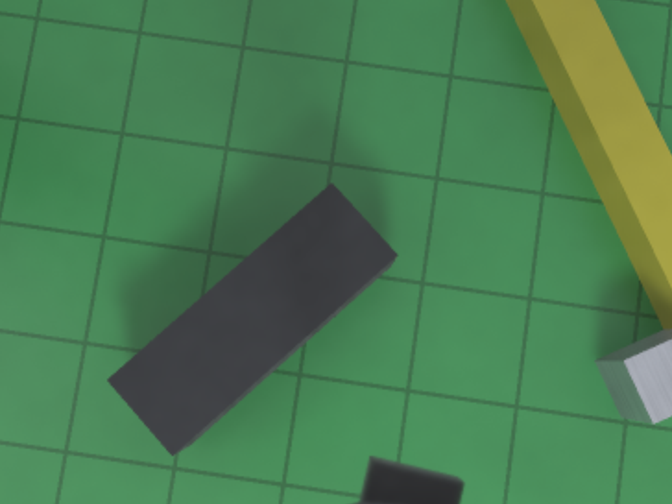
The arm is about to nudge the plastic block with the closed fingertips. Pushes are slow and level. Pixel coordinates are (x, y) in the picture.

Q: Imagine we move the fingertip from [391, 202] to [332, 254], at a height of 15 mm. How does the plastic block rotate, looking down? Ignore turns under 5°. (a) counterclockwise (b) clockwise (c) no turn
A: c
